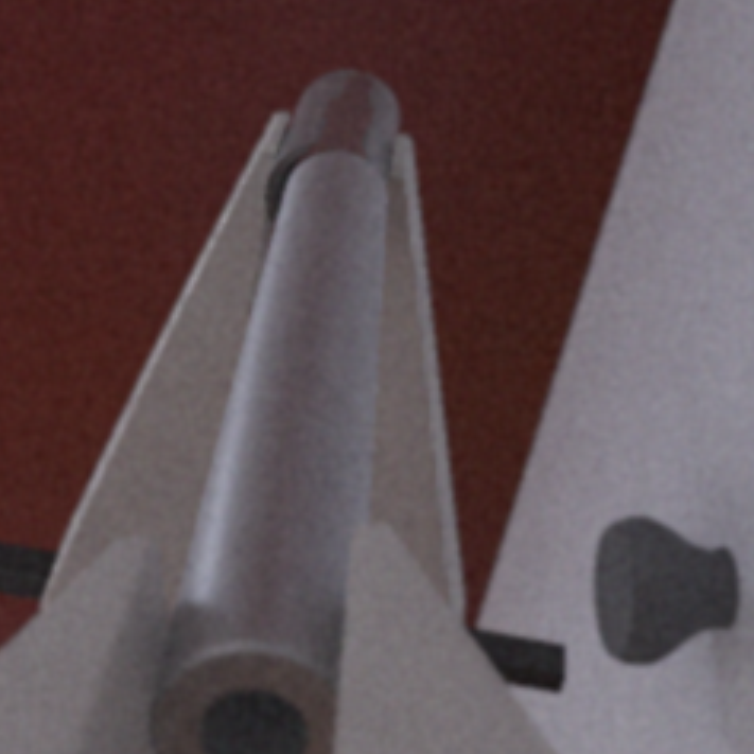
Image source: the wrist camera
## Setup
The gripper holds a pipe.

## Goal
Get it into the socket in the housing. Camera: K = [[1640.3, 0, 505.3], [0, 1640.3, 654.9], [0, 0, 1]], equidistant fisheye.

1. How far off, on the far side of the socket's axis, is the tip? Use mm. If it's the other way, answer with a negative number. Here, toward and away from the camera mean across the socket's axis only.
-7.9
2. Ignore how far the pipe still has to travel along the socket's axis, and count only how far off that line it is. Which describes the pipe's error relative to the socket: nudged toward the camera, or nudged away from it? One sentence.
It's nudged toward the camera.
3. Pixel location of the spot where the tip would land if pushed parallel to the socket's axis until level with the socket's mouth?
[348, 156]
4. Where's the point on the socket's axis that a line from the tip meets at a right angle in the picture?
[309, 247]
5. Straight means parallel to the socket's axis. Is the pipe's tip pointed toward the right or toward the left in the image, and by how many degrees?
Toward the left, 2°
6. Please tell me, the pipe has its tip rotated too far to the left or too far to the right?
Too far to the left.
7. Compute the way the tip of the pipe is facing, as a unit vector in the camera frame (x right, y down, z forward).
[-0.05, -0.52, 0.85]
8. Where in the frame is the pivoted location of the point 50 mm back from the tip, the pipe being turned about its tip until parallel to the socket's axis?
[298, 339]
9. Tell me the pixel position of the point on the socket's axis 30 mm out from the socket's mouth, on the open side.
[303, 267]
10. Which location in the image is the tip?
[336, 200]
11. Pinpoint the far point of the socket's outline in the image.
[311, 244]
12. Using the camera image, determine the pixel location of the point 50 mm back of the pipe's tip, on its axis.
[316, 319]
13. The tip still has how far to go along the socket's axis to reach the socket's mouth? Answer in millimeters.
21.7 mm
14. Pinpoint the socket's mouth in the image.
[323, 199]
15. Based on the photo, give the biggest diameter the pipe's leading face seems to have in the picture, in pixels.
103 px
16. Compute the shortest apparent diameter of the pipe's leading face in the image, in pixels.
97 px
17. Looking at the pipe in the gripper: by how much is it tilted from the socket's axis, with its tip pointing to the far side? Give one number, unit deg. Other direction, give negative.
3
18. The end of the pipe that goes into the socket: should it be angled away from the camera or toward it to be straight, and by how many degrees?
Toward the camera, 3°
